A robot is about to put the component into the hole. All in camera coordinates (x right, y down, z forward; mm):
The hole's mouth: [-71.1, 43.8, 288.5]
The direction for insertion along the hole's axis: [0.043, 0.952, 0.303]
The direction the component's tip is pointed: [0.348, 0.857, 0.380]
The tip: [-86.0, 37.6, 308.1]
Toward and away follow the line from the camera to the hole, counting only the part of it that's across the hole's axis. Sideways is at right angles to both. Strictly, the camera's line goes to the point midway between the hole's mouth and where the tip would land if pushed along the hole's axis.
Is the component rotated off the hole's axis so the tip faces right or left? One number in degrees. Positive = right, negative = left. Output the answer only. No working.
18.9

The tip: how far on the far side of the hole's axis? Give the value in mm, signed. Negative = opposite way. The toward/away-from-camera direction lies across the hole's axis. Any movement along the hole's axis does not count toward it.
24

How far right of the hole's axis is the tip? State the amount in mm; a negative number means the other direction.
-8

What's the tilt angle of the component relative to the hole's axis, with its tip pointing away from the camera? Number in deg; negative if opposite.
0.5
